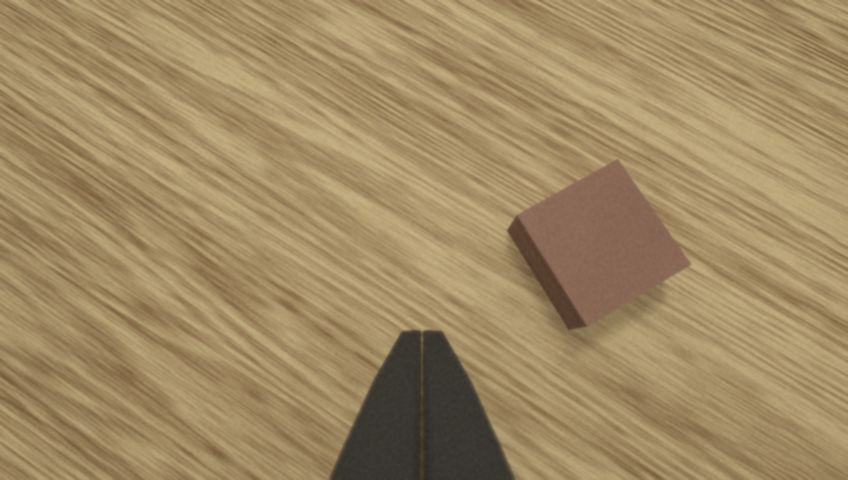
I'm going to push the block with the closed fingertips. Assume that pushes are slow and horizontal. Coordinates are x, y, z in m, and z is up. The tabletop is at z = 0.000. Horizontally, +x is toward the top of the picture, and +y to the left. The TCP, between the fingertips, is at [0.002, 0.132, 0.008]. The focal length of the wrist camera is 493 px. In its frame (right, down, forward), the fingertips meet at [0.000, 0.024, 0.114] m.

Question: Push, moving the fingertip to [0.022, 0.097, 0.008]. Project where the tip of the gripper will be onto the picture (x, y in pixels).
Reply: [565, 260]

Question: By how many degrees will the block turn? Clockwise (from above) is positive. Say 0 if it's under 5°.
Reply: 0
